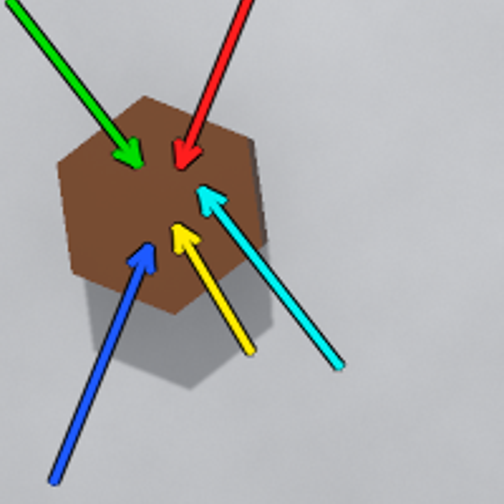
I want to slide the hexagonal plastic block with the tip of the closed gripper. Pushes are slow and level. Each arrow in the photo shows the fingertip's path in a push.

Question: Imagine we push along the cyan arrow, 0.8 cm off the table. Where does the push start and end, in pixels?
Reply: From (339, 365) to (202, 190)

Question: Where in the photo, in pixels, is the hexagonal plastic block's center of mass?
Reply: (166, 204)

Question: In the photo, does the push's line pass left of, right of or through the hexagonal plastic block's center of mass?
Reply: Right of it

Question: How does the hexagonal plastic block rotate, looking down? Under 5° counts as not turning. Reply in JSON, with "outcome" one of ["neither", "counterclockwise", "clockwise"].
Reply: {"outcome": "counterclockwise"}
